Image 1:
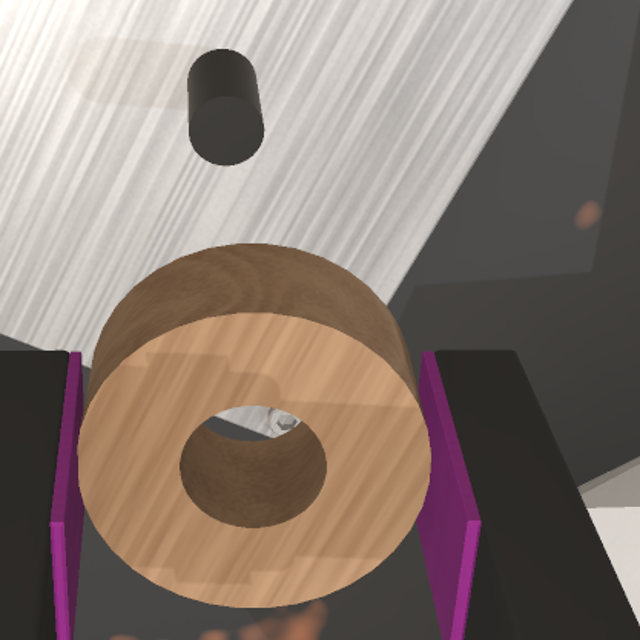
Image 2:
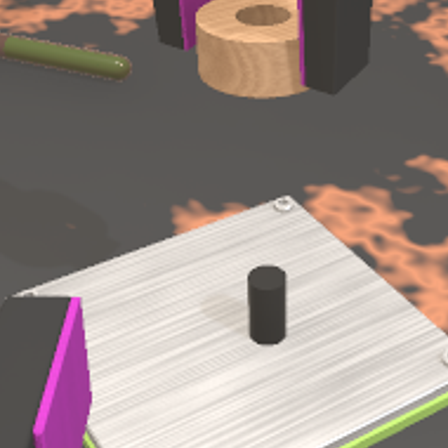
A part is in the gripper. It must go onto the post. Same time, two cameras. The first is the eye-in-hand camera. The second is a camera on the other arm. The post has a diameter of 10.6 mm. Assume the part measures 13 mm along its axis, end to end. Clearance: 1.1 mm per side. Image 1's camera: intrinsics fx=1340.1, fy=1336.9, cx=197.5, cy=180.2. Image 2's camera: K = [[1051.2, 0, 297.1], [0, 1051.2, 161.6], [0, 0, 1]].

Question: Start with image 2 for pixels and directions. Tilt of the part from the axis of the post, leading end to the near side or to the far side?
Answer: near side
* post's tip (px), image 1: (226, 131)
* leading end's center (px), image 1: (250, 385)
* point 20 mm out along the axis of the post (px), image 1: (232, 193)
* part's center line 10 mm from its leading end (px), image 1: (252, 445)
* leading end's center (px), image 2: (264, 68)
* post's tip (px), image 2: (267, 277)
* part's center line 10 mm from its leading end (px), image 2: (263, 29)
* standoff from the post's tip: 62.7 mm
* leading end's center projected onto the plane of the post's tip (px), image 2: (267, 277)
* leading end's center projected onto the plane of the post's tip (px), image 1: (227, 132)

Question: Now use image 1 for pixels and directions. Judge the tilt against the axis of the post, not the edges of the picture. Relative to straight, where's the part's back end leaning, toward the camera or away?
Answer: It's leaning toward the camera.

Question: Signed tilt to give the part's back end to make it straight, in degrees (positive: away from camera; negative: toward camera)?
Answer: +1.9°
